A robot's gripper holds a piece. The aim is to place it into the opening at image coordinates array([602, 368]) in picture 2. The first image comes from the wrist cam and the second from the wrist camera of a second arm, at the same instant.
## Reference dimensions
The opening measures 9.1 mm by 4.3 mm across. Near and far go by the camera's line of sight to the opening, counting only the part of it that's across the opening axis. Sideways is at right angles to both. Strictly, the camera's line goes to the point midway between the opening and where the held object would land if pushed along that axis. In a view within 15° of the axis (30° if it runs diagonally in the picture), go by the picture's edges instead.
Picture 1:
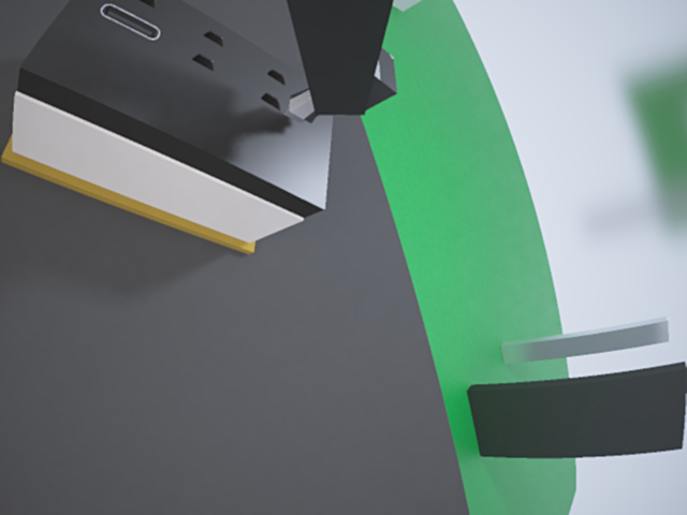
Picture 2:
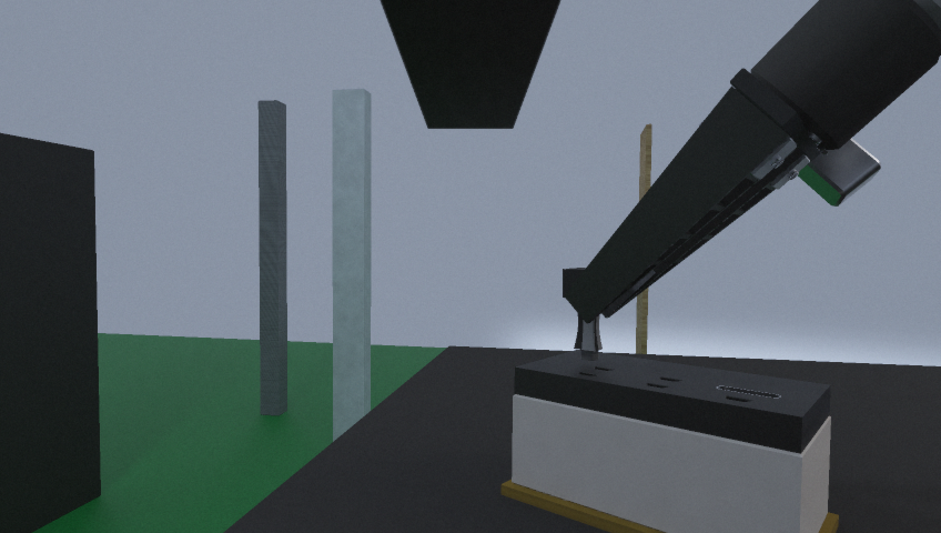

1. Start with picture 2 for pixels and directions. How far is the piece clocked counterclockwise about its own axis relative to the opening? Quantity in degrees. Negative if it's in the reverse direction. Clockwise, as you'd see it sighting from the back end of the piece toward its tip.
4
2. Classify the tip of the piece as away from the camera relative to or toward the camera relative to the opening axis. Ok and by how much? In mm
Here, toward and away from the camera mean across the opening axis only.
away, 7.2 mm
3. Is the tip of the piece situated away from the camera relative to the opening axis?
yes
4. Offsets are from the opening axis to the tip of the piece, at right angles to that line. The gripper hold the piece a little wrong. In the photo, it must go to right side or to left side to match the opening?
Right side
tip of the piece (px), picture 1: (292, 115)
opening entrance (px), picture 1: (271, 100)
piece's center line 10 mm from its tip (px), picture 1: (309, 103)
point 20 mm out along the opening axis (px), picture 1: (305, 74)
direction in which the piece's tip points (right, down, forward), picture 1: [-0.72, 0.21, 0.67]
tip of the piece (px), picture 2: (587, 359)
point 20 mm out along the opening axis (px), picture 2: (603, 325)
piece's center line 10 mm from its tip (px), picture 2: (588, 338)
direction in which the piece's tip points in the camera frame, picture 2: [-0.01, 1.00, 0.05]
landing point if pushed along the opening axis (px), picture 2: (587, 364)
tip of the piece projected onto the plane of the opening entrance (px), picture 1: (288, 117)
